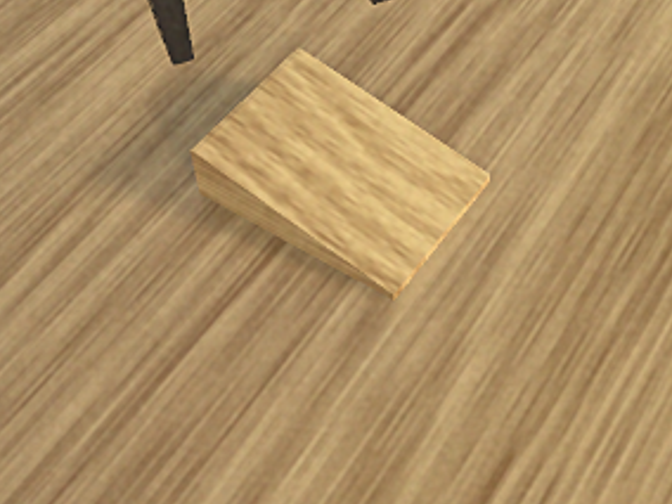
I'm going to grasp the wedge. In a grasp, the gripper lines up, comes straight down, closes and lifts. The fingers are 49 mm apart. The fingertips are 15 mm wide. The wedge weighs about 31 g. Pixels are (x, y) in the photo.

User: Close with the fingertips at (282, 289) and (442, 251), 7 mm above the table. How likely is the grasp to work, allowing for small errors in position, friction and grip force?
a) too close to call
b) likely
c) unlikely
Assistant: c
